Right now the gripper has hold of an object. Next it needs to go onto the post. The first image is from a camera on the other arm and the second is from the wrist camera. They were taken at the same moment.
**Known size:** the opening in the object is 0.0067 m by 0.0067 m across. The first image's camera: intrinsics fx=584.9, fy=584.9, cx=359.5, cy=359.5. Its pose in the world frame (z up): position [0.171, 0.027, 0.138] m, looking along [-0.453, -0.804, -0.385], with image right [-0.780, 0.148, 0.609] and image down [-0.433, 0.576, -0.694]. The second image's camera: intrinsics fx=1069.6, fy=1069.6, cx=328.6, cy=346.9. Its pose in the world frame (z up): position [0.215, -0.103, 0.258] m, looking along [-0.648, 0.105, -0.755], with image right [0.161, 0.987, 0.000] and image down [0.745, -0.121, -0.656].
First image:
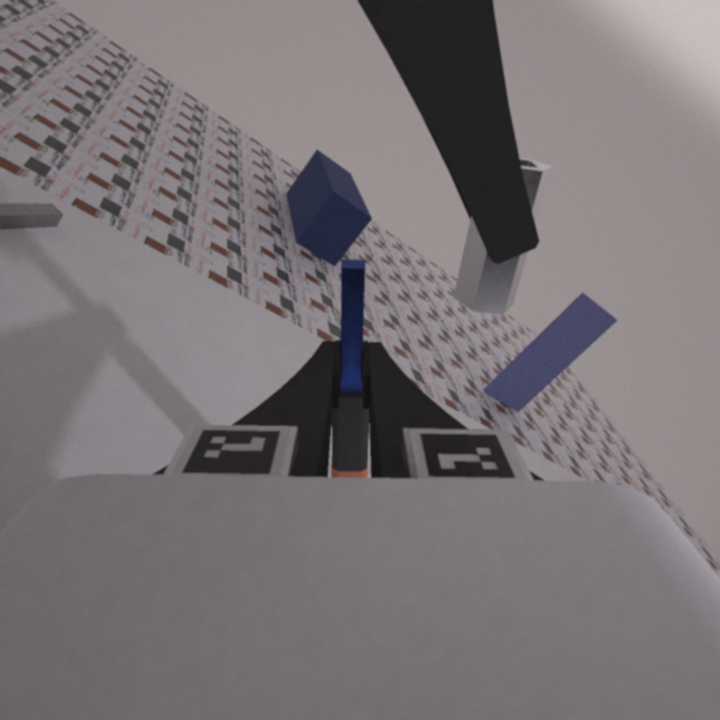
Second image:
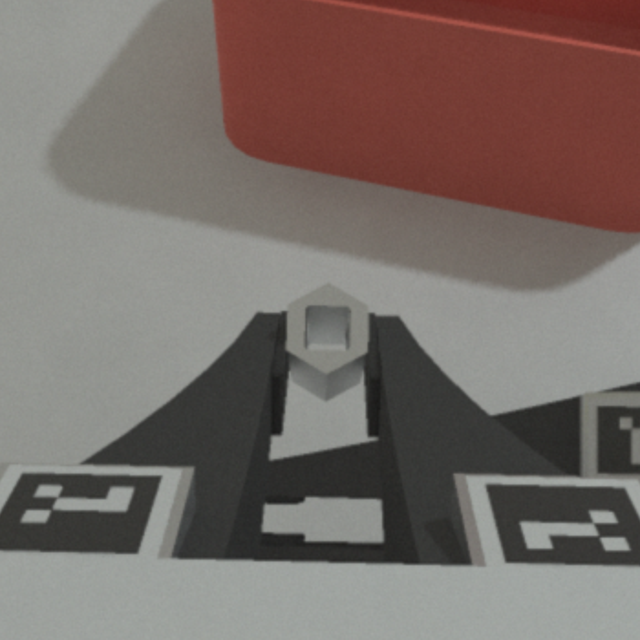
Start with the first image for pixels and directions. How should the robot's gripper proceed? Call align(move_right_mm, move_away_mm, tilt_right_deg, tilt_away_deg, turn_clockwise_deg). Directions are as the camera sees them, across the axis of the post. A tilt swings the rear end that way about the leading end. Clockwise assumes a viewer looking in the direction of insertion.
align(-32.3, 21.3, -6, -1, 0)
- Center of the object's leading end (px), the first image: (482, 302)
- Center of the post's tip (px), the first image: (353, 263)
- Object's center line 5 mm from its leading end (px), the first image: (488, 282)
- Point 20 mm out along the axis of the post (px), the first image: (354, 187)
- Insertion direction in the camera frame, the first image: [-0.02, 0.86, 0.50]
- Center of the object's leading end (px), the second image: (326, 363)
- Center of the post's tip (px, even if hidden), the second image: (182, 529)
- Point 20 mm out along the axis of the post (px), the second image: (166, 540)
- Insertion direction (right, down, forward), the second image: [0.00, 0.08, 1.00]
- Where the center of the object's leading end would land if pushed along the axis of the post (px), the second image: (326, 363)
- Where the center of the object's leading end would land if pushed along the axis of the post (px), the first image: (482, 305)
